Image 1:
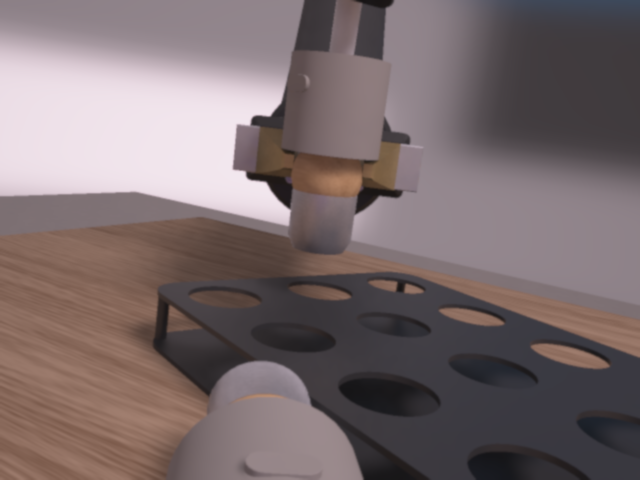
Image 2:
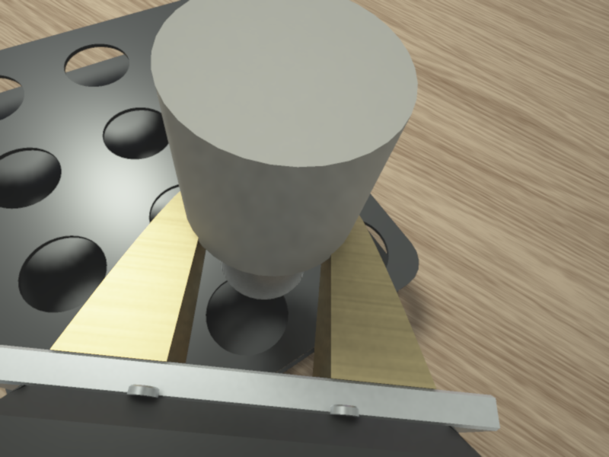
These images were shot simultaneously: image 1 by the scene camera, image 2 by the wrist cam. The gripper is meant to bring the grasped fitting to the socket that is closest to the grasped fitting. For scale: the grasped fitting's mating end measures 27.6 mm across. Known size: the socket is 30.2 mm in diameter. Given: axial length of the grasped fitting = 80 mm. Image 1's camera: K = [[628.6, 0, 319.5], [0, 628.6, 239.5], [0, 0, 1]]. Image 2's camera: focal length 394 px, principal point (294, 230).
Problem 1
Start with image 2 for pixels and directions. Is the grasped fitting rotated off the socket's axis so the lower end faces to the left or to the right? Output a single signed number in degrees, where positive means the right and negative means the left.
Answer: -1

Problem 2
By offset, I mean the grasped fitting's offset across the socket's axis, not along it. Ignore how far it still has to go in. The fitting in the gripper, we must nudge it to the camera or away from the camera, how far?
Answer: To the camera, 10.8 mm.

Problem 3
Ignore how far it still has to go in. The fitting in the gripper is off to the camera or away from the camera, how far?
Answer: Away from the camera, 10.8 mm.

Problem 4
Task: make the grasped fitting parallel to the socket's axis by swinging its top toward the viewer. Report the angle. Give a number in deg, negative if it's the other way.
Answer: 1

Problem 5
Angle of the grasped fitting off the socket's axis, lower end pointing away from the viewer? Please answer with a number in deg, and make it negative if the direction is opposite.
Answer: -1

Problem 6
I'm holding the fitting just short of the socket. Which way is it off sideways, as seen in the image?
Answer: Right.

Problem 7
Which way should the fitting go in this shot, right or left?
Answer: It should go left.
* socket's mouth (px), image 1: (319, 289)
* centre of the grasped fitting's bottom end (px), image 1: (317, 248)
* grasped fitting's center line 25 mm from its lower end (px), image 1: (325, 191)
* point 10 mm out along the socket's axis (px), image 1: (322, 268)
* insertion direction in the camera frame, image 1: [-0.13, 0.98, 0.18]
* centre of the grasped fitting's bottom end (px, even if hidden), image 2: (263, 264)
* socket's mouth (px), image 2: (247, 313)
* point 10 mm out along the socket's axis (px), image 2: (247, 305)
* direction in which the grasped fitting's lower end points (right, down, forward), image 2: [-0.12, 0.47, 0.87]
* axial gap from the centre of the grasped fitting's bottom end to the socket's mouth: 21.1 mm
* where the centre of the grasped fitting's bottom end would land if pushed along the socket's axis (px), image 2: (261, 285)
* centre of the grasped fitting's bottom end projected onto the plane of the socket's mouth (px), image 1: (311, 295)
